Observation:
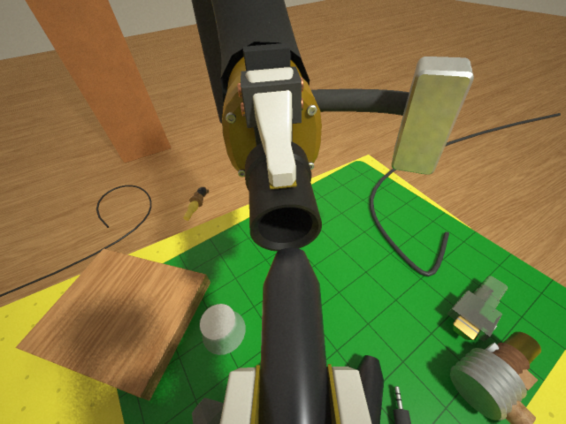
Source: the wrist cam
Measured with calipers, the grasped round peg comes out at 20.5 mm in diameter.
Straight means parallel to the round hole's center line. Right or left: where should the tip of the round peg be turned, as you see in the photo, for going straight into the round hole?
left

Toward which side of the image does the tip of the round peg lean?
Right

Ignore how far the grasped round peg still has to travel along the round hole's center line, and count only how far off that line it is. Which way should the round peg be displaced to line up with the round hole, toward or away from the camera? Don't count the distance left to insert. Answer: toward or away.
toward

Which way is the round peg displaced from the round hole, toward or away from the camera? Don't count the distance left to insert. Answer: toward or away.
away

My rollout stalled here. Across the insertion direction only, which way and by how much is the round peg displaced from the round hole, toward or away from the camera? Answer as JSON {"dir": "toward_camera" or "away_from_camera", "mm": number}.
{"dir": "away_from_camera", "mm": 7}

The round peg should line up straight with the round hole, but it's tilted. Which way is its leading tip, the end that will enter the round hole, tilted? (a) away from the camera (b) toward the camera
b

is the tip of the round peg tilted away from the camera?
no
